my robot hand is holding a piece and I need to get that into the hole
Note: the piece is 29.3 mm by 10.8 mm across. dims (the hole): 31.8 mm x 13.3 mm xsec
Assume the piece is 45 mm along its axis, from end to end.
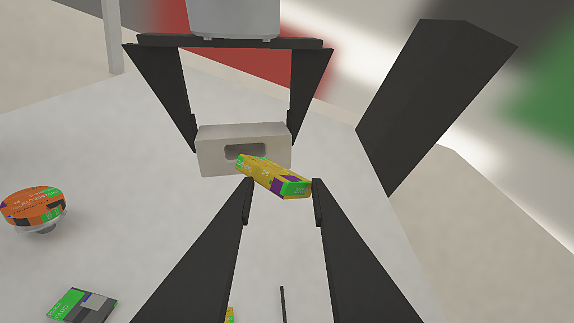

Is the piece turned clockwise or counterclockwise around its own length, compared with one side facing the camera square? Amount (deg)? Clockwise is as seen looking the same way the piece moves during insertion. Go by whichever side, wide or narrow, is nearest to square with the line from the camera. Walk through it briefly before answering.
Across its leading end, its midline runs from (250, 169) to (254, 156)
Square to the camera, that would run from (248, 169) to (255, 157)
So it's rolled about 17° counterclockwise
Final answer: 17° counterclockwise
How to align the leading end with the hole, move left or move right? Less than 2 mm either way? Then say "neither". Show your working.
Leading end at (252, 163), hole at (245, 152)
Gap along the axis ≈ 17.9 mm
Pushed straight in, it lands at (250, 151)
Its miss has a component of 5.0 px right
Scale that way ≈ 1.29 px/mm
Offset = 5.0 / 1.29 = 3.9 mm
Final answer: Left
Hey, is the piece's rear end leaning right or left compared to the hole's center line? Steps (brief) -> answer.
Leading end at (252, 163)
30 mm back along its center line: (281, 180)
If it were straight, that would be at (256, 188)
The difference has a component of 26.7 px right
At about 1.62 px/mm, that's 26.7 / 1.62 = 16.5 mm
Its rear end leans asin(16.5 / 30) = 33° that way, so its leading end points left
Final answer: Right
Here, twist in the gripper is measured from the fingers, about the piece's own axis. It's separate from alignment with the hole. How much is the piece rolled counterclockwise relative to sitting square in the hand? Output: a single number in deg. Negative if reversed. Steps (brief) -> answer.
Across its leading end, its midline runs from (250, 169) to (254, 156)
Square in the fingers, that would run from (252, 169) to (252, 157)
So it's rolled about 27° clockwise
Final answer: -27
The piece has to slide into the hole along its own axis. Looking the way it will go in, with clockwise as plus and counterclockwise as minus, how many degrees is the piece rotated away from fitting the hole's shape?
+28°
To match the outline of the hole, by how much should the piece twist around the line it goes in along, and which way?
Anticlockwise, 28°.
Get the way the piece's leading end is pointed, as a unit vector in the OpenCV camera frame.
[-0.72, -0.36, 0.60]
